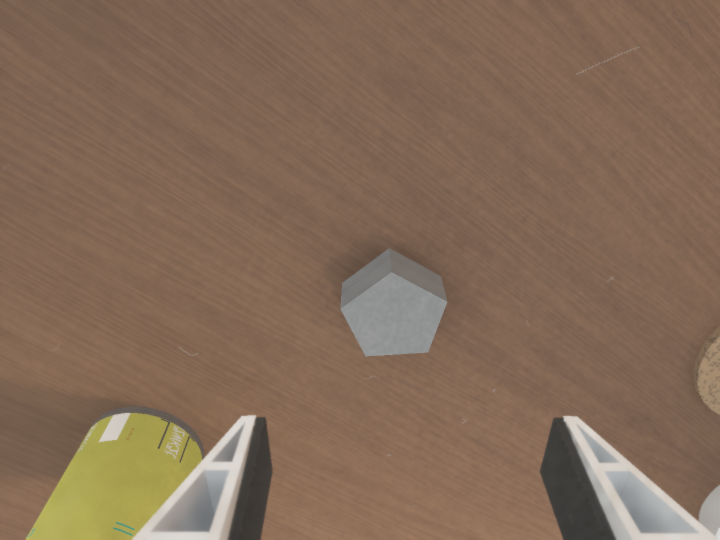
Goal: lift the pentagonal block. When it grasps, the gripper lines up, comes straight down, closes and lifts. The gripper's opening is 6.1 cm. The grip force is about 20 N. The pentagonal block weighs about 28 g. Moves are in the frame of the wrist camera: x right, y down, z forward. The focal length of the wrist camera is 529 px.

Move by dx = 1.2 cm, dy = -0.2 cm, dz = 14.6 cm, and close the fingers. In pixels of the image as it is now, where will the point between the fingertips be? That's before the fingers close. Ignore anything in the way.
(405, 343)

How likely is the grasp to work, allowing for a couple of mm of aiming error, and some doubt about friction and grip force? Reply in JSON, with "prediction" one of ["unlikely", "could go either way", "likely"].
{"prediction": "could go either way"}

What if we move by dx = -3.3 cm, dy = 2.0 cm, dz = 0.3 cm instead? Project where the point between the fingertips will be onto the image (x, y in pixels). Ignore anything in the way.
(260, 528)

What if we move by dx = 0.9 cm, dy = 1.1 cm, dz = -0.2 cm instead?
(449, 496)

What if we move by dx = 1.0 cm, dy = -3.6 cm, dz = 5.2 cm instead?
(425, 276)

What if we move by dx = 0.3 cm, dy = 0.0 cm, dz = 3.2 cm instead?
(407, 406)
